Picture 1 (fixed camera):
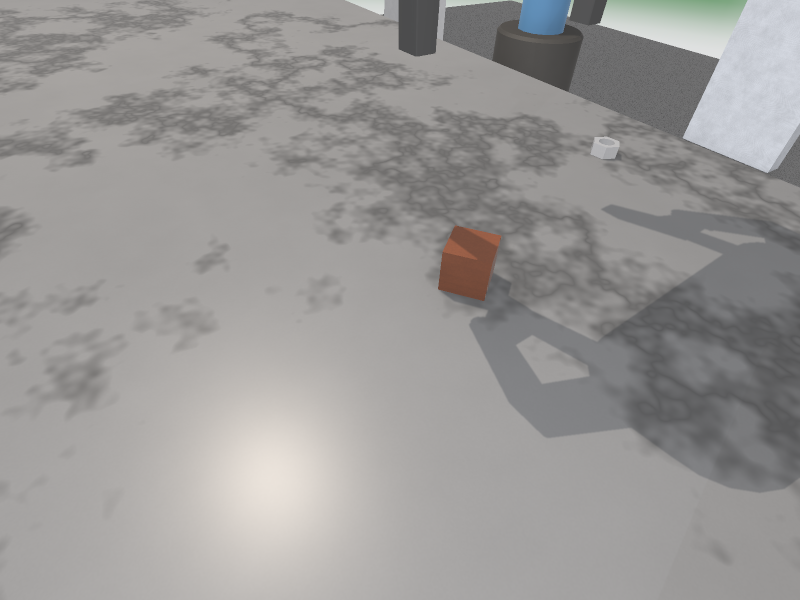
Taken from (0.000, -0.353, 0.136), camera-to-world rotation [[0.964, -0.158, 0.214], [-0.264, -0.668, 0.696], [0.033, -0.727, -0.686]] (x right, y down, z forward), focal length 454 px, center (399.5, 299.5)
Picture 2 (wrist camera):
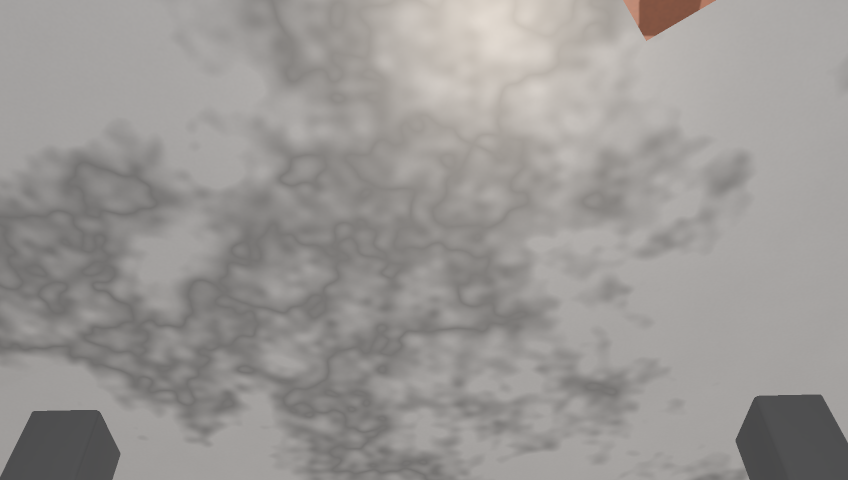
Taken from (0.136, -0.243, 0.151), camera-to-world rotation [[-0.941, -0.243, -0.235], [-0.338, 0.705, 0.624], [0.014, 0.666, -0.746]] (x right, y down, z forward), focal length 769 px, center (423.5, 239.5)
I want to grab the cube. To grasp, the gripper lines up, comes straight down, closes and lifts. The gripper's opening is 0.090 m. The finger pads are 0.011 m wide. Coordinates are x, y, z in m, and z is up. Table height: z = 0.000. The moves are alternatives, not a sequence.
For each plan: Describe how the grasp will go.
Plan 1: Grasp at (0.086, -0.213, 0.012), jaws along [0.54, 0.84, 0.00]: It's held firmly, and lifts cleanly.
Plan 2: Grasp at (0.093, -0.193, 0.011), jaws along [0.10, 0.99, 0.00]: A finger catches its edge, and pushes it aside.
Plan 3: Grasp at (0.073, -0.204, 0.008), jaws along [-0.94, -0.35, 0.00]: It's held firmly, and lifts cleanly.
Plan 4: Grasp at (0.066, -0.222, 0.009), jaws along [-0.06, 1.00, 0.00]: It slips out as the fingers close.
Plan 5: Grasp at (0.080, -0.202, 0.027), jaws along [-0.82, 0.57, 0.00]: The fingers miss it, and close on air.
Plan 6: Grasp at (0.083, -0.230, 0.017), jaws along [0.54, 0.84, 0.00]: The fingers miss it, and close on air.
